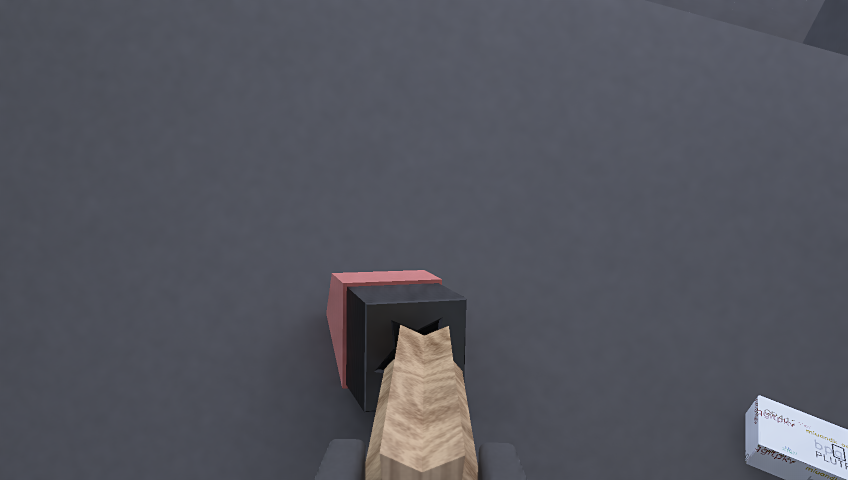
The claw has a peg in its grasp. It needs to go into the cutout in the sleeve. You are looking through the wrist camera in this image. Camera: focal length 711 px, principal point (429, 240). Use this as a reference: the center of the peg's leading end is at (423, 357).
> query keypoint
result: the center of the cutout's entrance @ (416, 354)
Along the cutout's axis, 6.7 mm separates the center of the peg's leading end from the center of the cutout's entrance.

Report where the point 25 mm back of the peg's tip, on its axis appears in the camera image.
(423, 385)
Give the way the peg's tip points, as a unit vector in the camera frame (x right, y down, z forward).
[0.00, -0.11, 0.99]
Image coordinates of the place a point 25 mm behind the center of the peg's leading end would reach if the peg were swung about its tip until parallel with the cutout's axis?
(454, 385)
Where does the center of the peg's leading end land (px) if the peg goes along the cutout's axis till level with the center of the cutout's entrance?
(416, 351)
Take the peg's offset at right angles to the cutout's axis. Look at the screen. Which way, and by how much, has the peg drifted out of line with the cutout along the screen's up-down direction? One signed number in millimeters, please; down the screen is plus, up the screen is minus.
-1.0 mm
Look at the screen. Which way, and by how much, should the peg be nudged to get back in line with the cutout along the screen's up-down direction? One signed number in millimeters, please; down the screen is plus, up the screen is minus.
+1.0 mm
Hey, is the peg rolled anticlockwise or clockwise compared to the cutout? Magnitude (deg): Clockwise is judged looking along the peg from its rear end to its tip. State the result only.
0°
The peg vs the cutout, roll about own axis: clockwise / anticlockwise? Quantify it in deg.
0°
